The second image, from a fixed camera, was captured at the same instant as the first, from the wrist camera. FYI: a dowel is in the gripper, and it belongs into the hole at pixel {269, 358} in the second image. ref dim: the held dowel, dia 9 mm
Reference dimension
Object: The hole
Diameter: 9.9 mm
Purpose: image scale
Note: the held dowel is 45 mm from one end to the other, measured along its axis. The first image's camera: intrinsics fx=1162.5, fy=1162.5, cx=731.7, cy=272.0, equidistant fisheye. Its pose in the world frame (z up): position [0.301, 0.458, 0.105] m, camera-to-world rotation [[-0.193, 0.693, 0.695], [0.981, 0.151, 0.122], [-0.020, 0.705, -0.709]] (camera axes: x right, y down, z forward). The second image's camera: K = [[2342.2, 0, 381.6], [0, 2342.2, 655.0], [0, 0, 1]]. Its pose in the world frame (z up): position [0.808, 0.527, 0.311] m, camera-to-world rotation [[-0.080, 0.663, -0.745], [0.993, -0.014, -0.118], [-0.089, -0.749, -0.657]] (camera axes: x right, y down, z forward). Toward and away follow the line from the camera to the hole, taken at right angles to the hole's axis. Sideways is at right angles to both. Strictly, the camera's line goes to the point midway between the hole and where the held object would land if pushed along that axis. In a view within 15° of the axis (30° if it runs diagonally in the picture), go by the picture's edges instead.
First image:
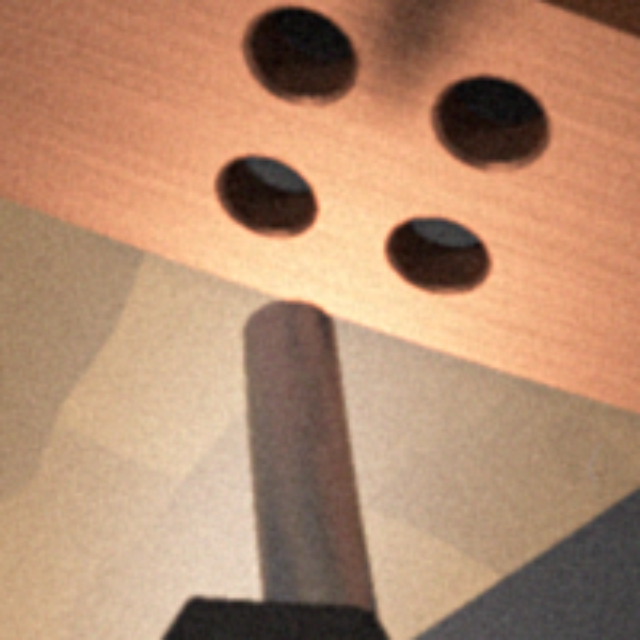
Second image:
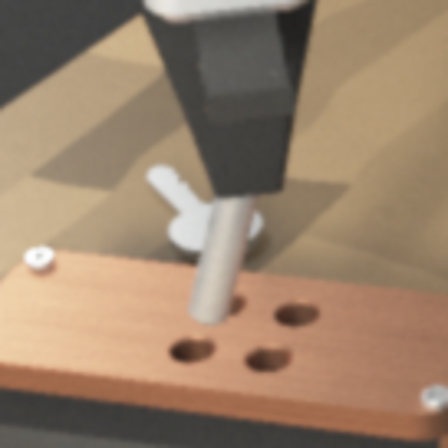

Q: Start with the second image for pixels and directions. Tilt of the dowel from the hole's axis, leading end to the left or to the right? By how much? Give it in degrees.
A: 20° left
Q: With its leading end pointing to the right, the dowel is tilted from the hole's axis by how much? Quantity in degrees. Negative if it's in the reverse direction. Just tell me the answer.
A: -20
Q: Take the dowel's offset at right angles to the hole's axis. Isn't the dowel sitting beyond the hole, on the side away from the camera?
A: Yes
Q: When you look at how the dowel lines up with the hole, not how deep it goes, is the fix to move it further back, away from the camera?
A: No
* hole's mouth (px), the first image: (437, 256)
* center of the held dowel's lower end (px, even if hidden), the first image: (288, 324)
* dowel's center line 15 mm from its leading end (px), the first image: (300, 449)
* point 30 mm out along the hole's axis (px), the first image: (370, 510)
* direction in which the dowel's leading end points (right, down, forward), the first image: [-0.32, -0.67, 0.66]
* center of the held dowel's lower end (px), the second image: (206, 317)
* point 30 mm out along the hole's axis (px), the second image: (251, 240)
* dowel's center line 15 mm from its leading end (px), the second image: (221, 258)
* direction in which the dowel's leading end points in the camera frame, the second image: [-0.25, 0.75, 0.62]
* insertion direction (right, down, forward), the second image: [0.09, 0.75, 0.66]
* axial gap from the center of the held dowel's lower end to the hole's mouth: 11.4 mm
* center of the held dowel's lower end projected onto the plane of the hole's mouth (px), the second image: (213, 360)
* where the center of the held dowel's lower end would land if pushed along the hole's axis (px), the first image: (319, 241)
